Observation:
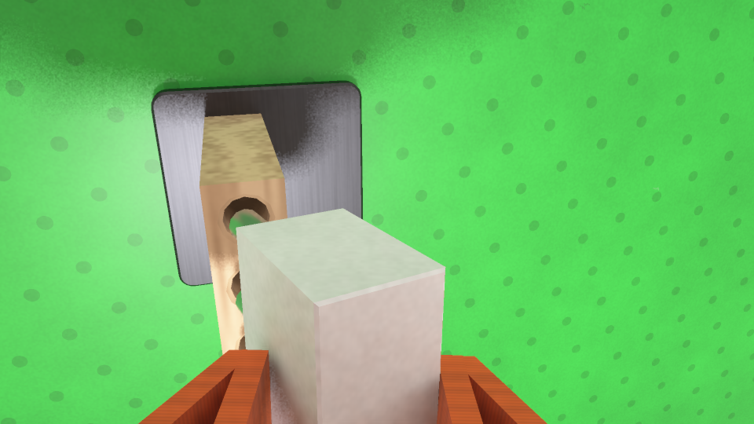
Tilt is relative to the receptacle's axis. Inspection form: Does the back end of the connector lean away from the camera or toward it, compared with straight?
The back end leans 3.5° toward the camera.
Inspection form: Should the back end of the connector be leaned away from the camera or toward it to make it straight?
The back end should be leaned 3.5° away from the camera.
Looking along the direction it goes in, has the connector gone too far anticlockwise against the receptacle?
No
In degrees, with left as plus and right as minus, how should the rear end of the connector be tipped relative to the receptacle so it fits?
+15.9°
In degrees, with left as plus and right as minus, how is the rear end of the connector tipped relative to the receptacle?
-15.9°
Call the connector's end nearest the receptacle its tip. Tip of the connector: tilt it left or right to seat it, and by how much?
Right by 15.9°
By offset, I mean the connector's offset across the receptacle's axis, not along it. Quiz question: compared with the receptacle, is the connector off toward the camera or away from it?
Toward it
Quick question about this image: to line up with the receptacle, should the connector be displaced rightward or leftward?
It should be displaced rightward.
